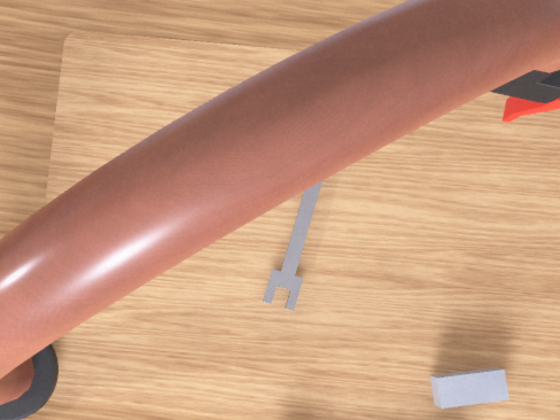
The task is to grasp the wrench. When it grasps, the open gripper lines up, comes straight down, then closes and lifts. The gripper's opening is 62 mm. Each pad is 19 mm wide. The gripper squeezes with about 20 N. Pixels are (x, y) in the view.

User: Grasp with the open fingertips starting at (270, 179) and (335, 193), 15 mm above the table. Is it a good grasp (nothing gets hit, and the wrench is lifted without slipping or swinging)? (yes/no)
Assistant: no
